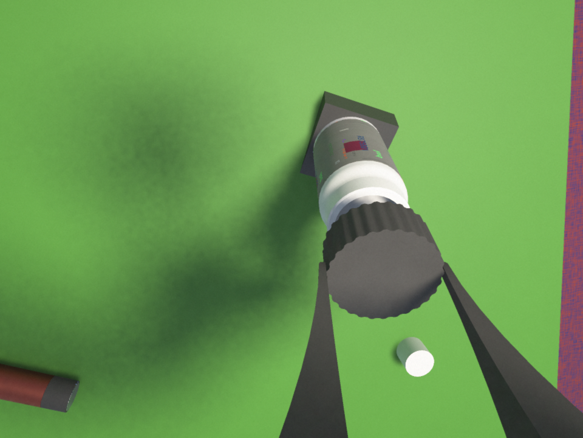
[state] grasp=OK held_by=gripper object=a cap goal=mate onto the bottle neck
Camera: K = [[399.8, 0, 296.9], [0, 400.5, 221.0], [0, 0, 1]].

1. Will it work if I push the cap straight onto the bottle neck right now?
Yes. It's lined up and straight, so slide it straight on.
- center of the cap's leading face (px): [375, 247]
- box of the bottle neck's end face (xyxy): [328, 189, 410, 257]
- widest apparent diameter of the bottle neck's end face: 83 px
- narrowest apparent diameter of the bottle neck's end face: 66 px
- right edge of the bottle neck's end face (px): [410, 214]
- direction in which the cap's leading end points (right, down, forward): [-0.01, -0.55, 0.83]
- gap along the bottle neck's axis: 17.0 mm
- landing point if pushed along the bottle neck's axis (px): [369, 225]
